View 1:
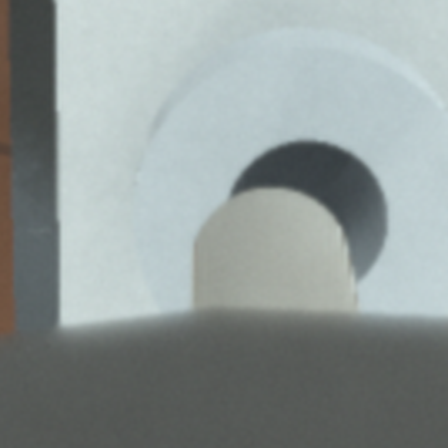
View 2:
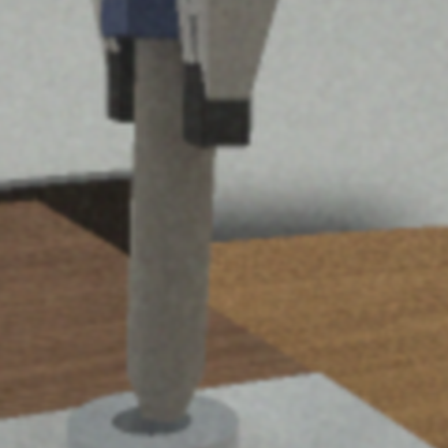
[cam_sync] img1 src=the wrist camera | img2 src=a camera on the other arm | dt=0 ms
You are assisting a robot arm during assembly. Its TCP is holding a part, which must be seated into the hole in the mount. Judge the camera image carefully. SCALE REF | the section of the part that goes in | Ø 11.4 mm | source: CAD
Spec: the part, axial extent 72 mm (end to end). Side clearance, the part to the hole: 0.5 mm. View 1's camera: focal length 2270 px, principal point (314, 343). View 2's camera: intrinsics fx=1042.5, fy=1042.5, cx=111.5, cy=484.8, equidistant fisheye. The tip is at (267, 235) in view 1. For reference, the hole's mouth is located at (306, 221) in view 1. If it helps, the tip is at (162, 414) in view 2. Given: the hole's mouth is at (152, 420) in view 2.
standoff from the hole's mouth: 2 mm
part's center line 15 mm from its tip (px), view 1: (273, 304)

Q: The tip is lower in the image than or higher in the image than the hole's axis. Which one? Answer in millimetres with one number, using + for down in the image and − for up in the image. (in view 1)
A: 1
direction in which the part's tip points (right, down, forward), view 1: [-0.05, -0.35, 0.93]
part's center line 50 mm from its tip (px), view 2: (177, 70)
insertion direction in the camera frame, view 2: [0.04, 0.90, 0.43]

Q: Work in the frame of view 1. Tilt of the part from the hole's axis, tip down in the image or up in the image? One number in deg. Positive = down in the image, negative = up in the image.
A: -4
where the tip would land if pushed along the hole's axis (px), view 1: (266, 229)

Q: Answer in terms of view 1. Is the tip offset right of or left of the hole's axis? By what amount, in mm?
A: left, 3 mm

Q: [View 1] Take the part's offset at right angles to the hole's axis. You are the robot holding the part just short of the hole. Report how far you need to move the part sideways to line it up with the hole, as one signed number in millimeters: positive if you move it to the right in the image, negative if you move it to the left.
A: +3 mm
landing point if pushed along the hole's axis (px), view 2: (163, 426)
